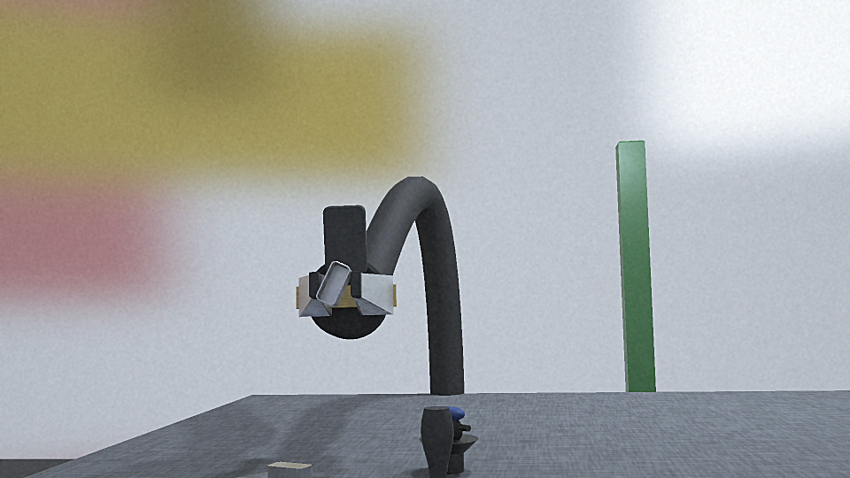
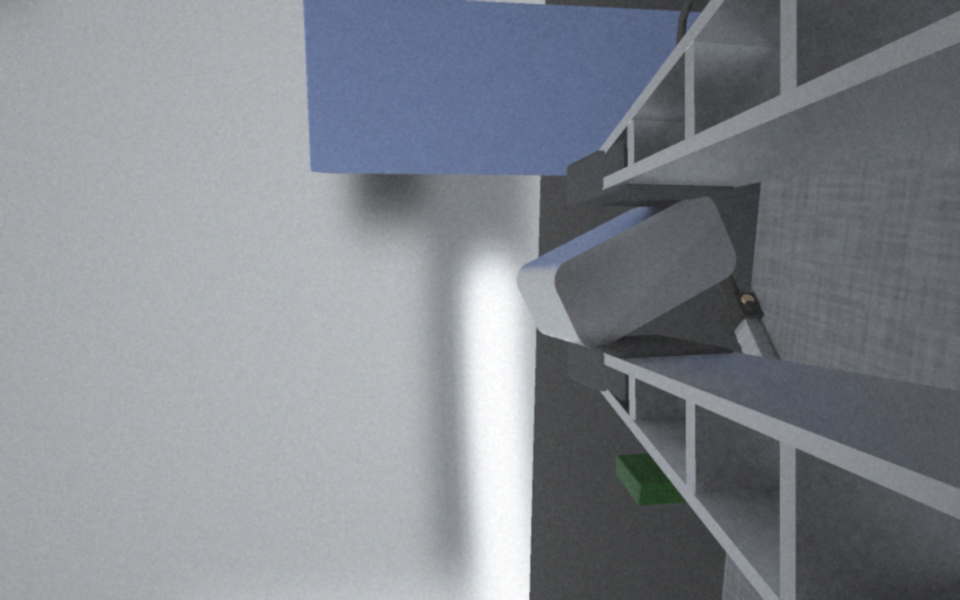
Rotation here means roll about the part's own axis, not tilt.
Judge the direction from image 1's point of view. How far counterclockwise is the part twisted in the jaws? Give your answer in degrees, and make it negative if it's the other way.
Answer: -26
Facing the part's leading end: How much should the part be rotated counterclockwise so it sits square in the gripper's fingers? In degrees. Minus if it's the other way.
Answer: +26
